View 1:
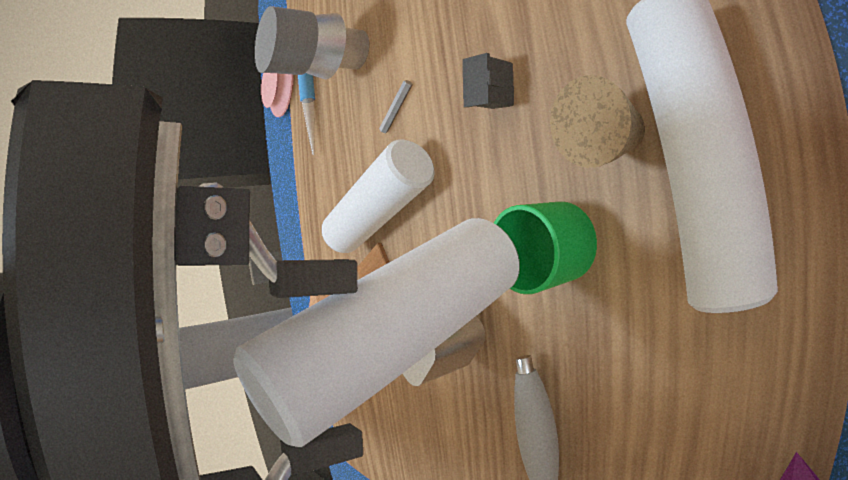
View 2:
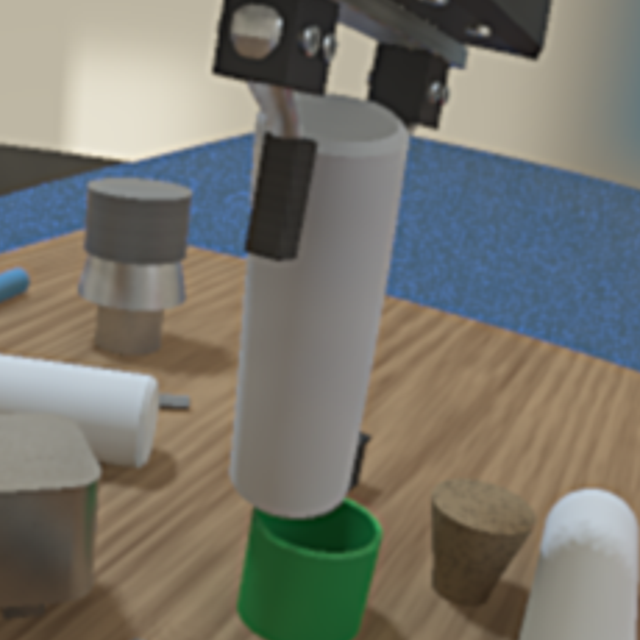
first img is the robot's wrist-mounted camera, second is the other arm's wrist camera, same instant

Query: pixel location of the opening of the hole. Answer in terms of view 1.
(521, 250)
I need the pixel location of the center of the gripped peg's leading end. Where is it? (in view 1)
(487, 254)
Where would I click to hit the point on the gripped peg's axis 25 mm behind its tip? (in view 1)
(444, 283)
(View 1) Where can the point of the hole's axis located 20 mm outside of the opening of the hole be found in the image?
(484, 258)
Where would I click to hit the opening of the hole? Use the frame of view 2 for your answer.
(318, 521)
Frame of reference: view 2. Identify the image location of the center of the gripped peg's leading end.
(288, 480)
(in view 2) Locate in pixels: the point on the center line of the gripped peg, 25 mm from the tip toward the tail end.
(300, 401)
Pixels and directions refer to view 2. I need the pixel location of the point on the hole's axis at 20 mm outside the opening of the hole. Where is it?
(331, 449)
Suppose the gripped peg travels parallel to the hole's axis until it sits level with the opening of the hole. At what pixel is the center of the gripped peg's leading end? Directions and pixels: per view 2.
(283, 509)
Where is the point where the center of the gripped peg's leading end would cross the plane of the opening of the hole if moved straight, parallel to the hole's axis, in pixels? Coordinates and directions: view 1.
(502, 251)
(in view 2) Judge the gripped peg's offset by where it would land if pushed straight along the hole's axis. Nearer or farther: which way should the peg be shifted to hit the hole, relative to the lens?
Nearer
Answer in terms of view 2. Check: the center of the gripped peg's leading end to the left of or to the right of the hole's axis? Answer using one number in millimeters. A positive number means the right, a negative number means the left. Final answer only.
-9.1
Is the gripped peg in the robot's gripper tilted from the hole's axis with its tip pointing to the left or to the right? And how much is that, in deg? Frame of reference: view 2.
0.8° right
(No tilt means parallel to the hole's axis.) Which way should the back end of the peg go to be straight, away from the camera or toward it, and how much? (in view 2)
Away from the camera, 15.7 degrees.
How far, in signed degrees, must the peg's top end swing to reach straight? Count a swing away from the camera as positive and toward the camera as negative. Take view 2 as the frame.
+15.7°
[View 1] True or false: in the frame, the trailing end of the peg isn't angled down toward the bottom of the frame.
False
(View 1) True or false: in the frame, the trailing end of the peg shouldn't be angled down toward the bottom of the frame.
True
